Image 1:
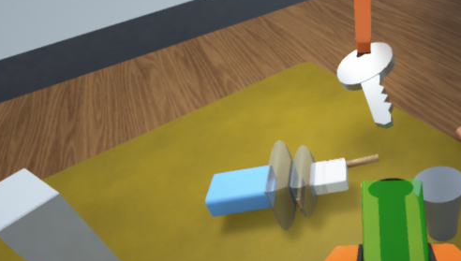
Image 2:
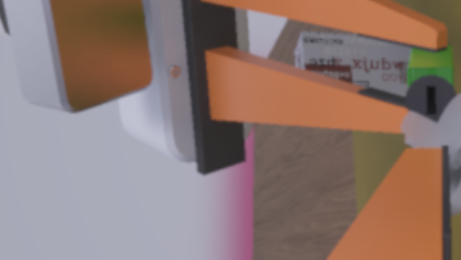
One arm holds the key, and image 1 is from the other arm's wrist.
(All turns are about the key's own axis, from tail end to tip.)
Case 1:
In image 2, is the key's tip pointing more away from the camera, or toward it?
away
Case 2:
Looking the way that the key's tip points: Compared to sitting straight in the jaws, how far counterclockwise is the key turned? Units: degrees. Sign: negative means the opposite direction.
-21
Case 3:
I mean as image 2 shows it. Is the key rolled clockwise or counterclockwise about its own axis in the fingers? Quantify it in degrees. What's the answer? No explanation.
21° clockwise
